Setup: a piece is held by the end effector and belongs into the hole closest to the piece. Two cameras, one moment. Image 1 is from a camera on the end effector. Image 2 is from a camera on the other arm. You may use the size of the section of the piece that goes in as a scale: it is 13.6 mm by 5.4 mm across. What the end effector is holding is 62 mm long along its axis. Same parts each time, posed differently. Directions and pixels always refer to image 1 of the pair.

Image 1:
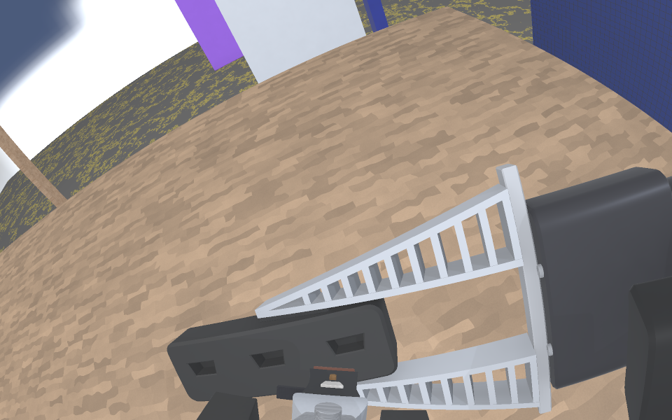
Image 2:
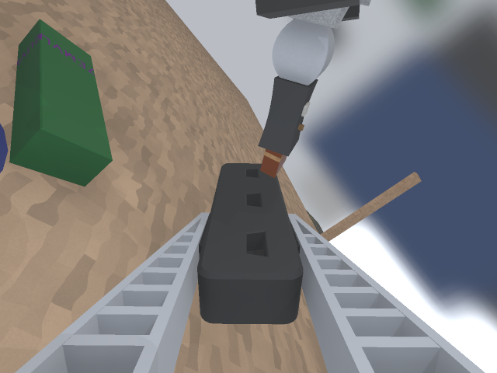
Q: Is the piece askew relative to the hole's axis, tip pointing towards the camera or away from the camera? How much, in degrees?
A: away, 14 degrees
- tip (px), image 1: (333, 374)
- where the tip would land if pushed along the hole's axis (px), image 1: (343, 336)
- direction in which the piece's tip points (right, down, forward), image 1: [0.03, 0.10, 0.99]
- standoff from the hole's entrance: 2.9 cm

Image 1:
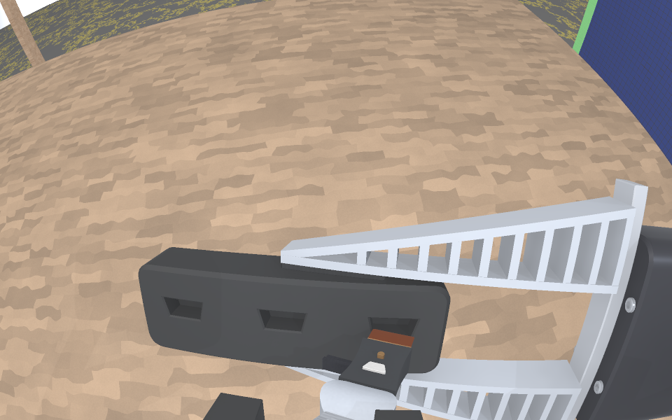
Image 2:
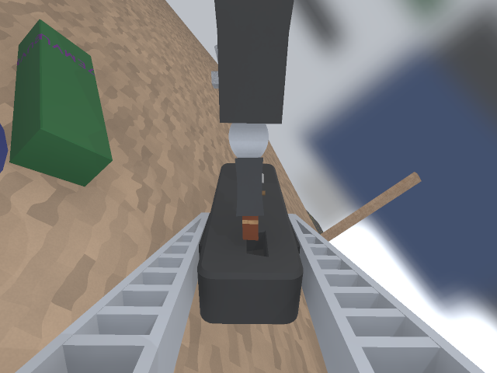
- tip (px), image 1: (393, 339)
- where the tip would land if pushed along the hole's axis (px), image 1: (392, 334)
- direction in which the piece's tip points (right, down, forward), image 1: [0.38, -0.24, 0.89]
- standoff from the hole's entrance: 0.3 cm

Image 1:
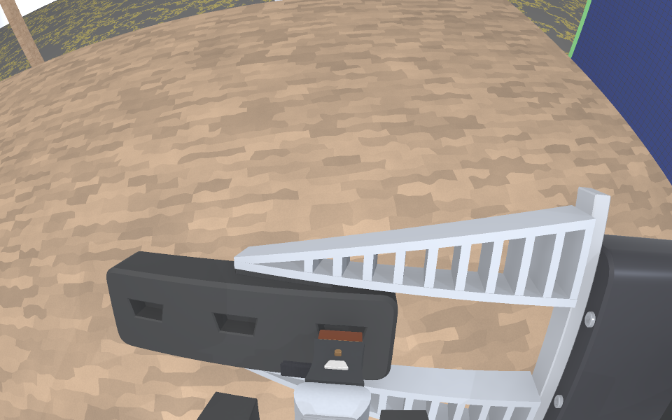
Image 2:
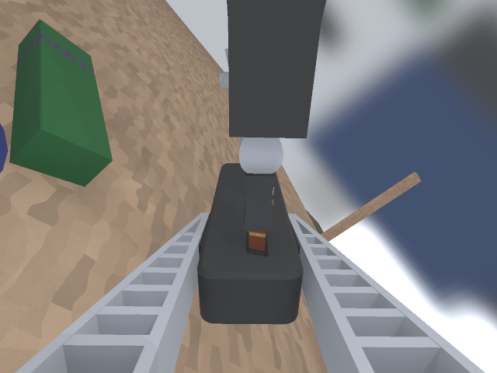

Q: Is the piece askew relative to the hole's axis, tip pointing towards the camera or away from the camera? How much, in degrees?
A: 0 degrees
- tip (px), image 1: (340, 337)
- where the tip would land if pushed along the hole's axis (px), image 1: (341, 335)
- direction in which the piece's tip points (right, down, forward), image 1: [0.08, -0.23, 0.97]
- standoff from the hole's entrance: 0.1 cm
